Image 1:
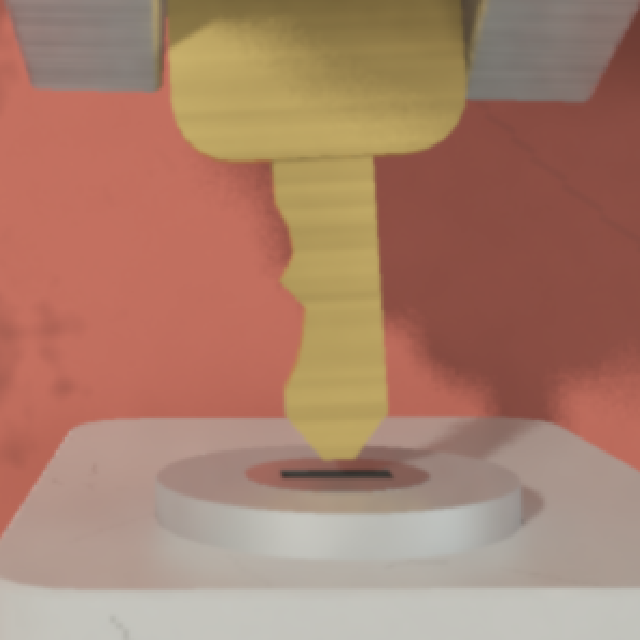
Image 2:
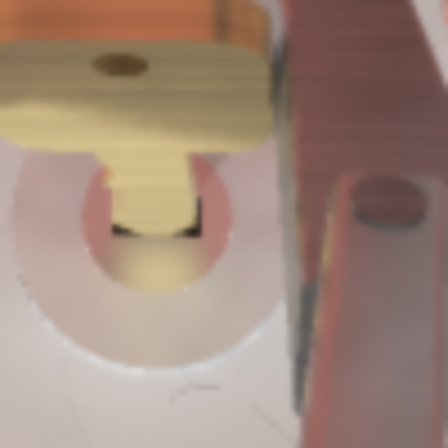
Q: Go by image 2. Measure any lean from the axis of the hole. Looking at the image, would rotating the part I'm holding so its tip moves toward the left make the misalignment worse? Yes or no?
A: No

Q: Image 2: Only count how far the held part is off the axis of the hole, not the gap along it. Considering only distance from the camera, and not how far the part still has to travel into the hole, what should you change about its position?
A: Move it farther from the camera

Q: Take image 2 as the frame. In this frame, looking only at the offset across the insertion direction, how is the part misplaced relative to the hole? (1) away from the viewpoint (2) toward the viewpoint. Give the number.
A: 2

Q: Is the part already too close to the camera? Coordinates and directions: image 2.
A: Yes
